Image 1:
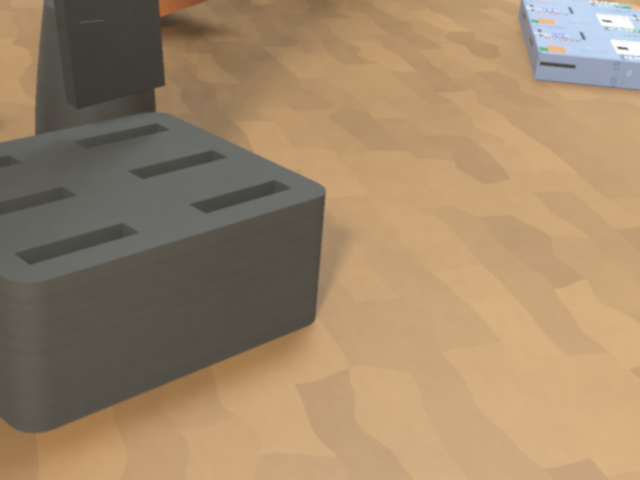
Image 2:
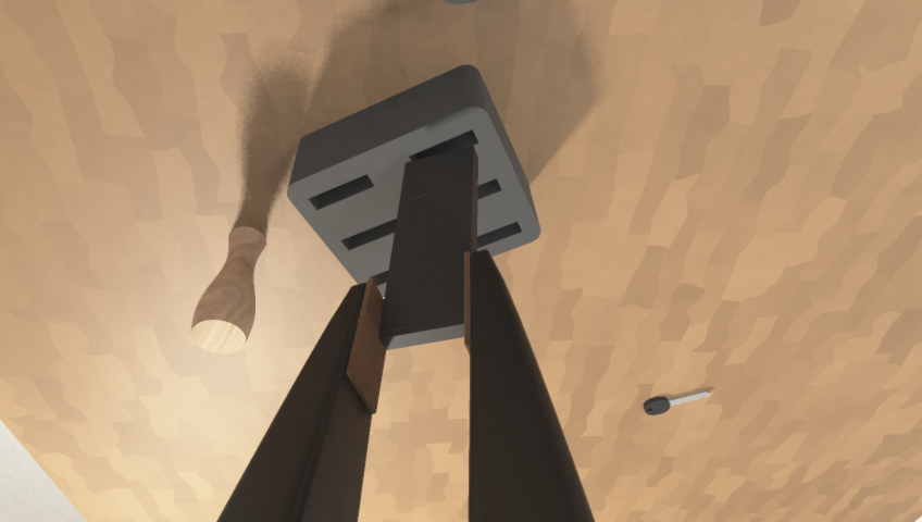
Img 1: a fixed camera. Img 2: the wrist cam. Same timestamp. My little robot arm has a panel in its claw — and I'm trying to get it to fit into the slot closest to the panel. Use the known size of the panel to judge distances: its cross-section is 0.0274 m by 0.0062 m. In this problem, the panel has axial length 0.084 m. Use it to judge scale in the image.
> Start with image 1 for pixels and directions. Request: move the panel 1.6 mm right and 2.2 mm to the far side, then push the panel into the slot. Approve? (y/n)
No. That move goes the wrong way. Tilt the panel's rear end 5° right and 4° to the far side, pivoting on its leading end. Twist it 6° counterclockwise, as seen from its rear end. Shift the panel 1.6 mm right and 2.2 mm to the near side. Then push it straight in.
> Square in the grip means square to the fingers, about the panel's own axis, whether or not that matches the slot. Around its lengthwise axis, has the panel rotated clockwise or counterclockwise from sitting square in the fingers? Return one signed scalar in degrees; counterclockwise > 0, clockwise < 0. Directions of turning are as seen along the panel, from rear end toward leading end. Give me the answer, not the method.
0
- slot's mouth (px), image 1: (122, 135)
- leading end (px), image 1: (116, 94)
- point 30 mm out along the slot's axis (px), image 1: (122, 29)
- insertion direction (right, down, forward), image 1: [-0.07, 0.90, 0.42]
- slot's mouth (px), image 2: (443, 149)
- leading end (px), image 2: (441, 160)
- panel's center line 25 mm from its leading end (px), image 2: (438, 202)
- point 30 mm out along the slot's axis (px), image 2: (447, 194)
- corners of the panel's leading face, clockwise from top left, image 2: (405, 162), (473, 145), (478, 158), (411, 174)
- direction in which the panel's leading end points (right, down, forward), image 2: [0.03, -0.71, 0.70]
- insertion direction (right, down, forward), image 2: [-0.07, -0.67, 0.74]
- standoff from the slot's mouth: 11.2 mm
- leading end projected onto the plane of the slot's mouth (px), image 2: (440, 144)
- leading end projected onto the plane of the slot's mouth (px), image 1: (117, 132)
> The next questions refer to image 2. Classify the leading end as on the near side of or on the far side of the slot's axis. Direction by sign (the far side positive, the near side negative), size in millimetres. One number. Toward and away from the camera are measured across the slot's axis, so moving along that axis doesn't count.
-2.5
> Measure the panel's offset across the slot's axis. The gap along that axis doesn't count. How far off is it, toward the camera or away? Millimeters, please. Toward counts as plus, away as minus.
+2.5 mm
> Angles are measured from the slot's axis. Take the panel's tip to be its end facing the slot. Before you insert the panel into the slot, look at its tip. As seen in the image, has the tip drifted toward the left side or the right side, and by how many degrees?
The right side, 6 degrees
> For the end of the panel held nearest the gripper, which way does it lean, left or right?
left
